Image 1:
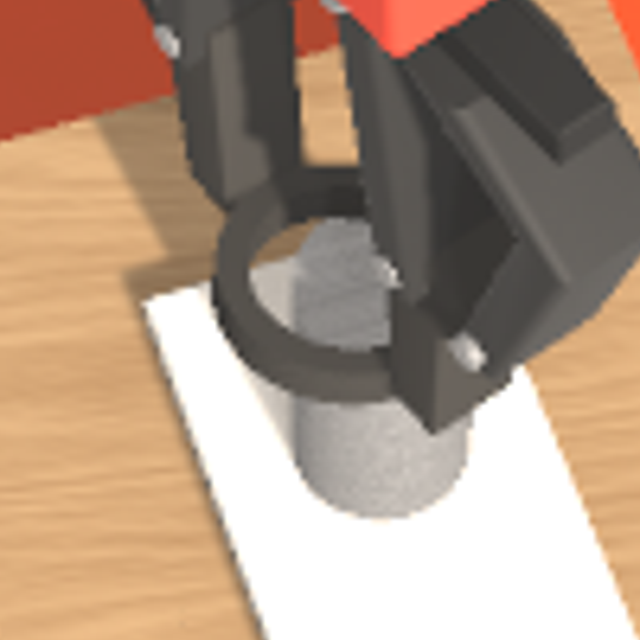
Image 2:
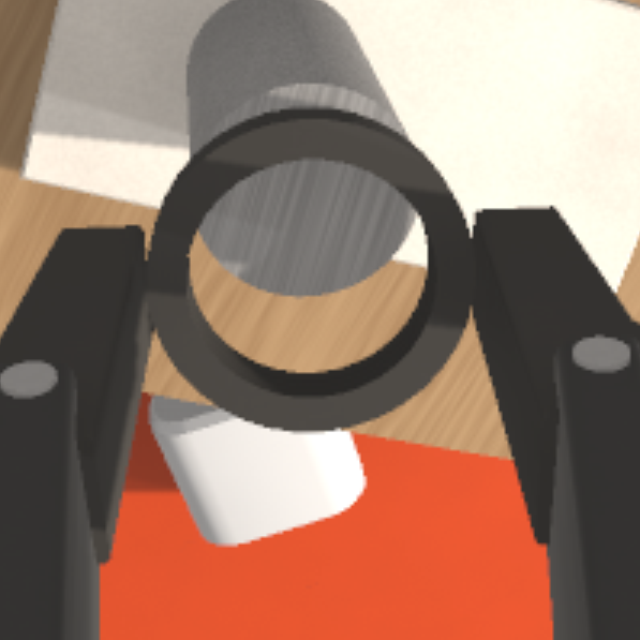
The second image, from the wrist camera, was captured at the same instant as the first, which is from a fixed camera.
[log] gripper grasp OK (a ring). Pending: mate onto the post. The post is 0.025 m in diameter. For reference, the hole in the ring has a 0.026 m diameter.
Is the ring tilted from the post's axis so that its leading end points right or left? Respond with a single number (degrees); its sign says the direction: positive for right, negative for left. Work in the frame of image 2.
1
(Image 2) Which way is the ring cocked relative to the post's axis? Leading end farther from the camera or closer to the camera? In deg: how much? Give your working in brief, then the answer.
Leading end at [308, 262]
10 mm back along its center line: [313, 292]
If it were straight, that would be at [319, 305]
The difference has a component of 13.0 px closer to the camera
At about 8.75 px/mm, that's 13.0 / 8.75 = 1.5 mm
Its back end leans asin(1.5 / 10) = 9° that way, so its leading end points farther from the camera
So: farther, 9°
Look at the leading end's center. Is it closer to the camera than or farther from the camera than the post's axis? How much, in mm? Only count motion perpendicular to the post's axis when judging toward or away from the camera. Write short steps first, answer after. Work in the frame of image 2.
Image 2: leading end at [308, 262], post at [307, 193]
Image 1: leading end at [343, 298], post at [387, 283]
Let g be the gap along the axis, d the offset away from image 2's camera, and s the offset to the right in image 2
s ≈ -1.7 mm
In image 2 it looks 7.1 mm out along the axis: 0.4 g + 0.92 d + 0.01 s = 7.1
In image 1 it looks -2.2 mm out along the axis: 0.5 g - 0.67 d - 0.55 s = -2.2
Solving: g = 2.6 mm, d = 6.6 mm
So: farther, 6.6 mm
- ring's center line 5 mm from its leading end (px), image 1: [347, 275]
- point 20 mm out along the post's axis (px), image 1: [390, 204]
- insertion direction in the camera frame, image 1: [-0.07, 0.52, 0.85]
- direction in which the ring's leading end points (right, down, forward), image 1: [-0.14, 0.62, 0.77]
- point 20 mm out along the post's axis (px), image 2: [329, 276]
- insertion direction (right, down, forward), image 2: [-0.09, -0.38, 0.92]
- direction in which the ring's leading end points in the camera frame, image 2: [-0.03, -0.25, 0.97]
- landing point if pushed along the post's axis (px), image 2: [306, 251]
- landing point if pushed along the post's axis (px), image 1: [343, 308]
